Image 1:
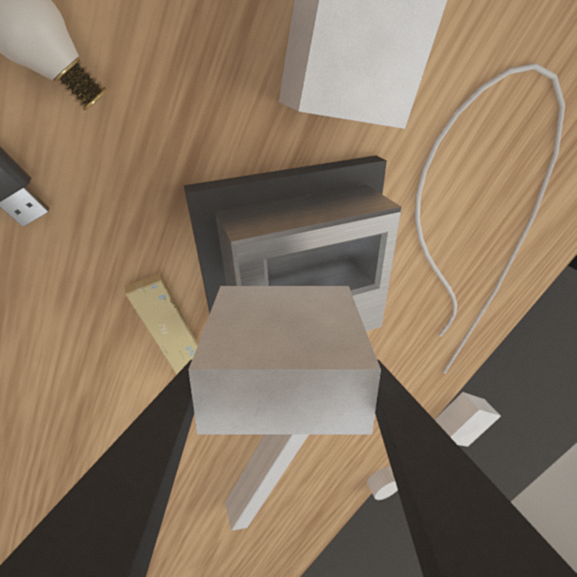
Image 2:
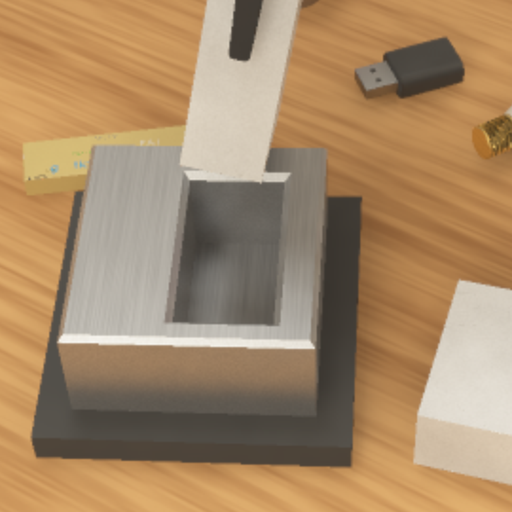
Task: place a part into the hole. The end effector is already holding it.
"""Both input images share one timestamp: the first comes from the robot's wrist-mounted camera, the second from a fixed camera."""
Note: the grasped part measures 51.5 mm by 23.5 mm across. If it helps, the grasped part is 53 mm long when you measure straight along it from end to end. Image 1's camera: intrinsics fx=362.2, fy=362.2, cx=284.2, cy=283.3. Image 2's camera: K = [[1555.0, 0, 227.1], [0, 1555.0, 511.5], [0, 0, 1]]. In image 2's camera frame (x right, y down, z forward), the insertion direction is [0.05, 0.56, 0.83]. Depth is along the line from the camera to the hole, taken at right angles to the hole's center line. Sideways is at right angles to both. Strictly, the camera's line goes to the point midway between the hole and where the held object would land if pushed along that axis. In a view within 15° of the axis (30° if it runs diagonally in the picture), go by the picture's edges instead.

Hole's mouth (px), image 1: x=327, y=275
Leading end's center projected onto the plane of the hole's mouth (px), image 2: x=234, y=178

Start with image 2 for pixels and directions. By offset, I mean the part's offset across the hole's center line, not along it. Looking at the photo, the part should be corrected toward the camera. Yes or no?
Yes
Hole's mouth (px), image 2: x=229, y=245
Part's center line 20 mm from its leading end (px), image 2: x=243, y=73

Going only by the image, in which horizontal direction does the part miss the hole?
Rightward

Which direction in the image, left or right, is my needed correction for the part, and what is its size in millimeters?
Left, 2.6 mm
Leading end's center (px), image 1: x=284, y=311
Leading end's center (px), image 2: x=231, y=138
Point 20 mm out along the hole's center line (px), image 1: x=348, y=299
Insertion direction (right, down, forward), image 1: [-0.35, -0.54, 0.77]
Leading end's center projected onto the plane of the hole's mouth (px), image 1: x=272, y=290

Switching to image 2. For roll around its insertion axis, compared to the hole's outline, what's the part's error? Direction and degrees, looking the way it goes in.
Clockwise 4.0°

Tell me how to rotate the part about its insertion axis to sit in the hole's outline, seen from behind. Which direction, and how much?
Counterclockwise, 4.0 degrees
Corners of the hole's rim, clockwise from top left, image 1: x=268, y=262, x=383, y=236, x=376, y=286, x=271, y=314
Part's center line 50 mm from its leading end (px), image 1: x=284, y=395
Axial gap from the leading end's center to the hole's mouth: 16.0 mm
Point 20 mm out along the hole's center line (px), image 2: x=226, y=195

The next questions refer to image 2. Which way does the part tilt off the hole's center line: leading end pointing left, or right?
Left

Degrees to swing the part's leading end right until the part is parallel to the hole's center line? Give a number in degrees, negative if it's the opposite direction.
+13.7

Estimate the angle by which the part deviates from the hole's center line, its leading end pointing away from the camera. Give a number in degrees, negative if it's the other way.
-18.7

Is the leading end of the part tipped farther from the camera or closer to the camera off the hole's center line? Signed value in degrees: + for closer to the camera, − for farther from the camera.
+18.7

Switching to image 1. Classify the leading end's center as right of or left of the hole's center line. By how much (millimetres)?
Left, 24.7 mm

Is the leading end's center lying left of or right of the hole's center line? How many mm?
Left, 24.7 mm
